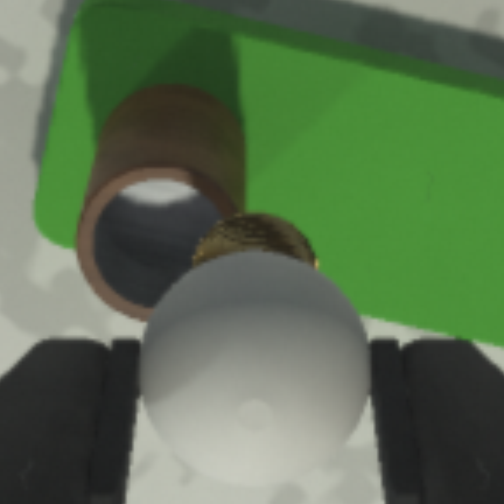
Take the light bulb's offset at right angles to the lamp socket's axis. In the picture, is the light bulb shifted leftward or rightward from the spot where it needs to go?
It's shifted rightward.
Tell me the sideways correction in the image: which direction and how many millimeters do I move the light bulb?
Left, 9.2 mm
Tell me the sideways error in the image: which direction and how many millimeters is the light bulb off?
Right, 9.2 mm
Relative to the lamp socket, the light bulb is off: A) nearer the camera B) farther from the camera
A
